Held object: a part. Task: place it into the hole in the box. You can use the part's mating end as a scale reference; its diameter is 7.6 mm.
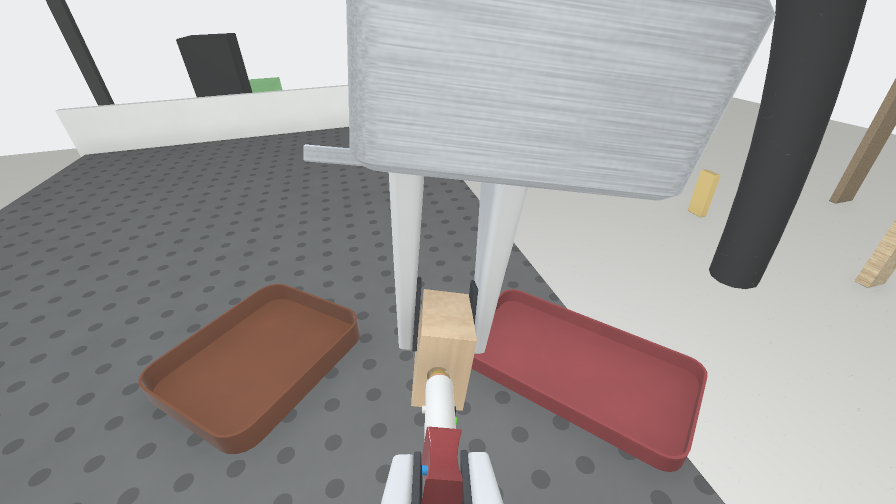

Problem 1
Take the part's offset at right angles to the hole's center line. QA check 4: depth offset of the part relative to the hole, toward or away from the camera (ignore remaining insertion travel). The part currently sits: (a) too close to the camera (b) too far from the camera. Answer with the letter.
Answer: a
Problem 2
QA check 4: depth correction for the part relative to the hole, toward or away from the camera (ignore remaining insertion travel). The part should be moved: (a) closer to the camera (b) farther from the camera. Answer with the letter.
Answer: b
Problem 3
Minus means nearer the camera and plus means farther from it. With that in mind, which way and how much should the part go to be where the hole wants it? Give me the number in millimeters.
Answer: +1.6 mm
